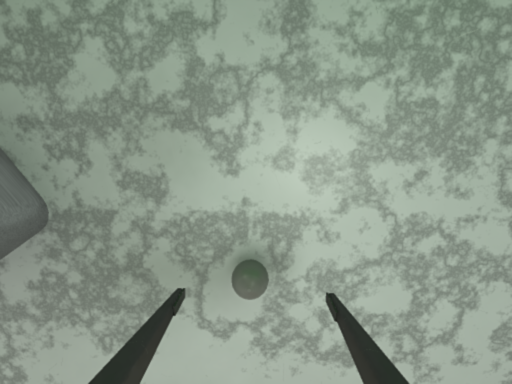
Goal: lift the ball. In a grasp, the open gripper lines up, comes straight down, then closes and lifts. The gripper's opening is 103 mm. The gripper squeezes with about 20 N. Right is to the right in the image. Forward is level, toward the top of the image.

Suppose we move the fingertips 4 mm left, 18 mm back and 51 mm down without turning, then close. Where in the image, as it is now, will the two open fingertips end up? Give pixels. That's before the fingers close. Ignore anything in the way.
(200, 275) and (304, 278)

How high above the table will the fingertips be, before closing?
22 mm

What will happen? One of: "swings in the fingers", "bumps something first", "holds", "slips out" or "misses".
holds

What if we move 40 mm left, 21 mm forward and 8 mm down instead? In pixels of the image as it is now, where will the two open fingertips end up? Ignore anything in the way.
(135, 260) and (271, 264)

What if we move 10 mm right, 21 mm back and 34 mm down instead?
(210, 289) and (324, 292)

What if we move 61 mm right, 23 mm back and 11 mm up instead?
(268, 331) and (416, 337)

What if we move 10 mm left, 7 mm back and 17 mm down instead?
(180, 286) and (305, 290)

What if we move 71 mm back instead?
(190, 373) and (320, 377)

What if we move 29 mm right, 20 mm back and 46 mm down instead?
(233, 280) and (340, 283)

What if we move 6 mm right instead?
(194, 292) and (334, 296)

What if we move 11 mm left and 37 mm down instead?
(187, 266) and (300, 269)
